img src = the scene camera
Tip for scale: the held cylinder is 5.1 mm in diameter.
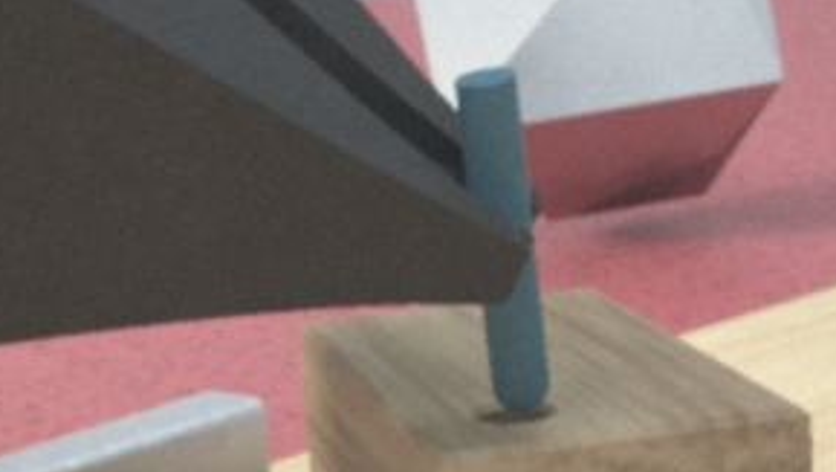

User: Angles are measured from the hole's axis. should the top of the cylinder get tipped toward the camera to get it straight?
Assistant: no
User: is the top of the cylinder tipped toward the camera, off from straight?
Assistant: yes
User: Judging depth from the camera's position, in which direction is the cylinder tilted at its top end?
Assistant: Toward the camera's position
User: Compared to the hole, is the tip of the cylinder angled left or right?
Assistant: Right.
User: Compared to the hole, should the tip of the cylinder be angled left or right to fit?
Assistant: Left.
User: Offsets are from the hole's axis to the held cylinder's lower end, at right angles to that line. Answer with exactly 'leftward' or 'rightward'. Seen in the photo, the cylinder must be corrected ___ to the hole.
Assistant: leftward
